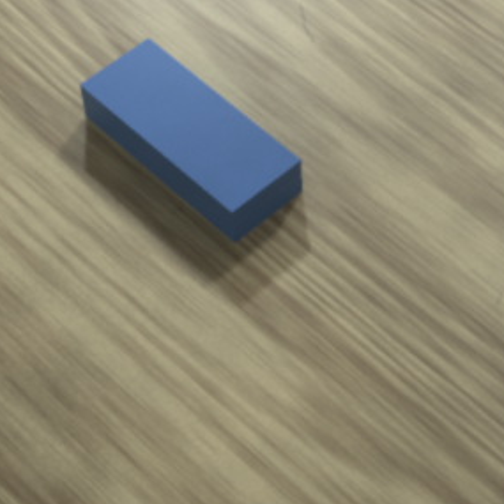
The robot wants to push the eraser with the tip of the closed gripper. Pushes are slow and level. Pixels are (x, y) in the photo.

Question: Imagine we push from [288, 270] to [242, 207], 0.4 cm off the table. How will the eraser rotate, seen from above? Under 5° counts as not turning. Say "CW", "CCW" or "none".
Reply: none
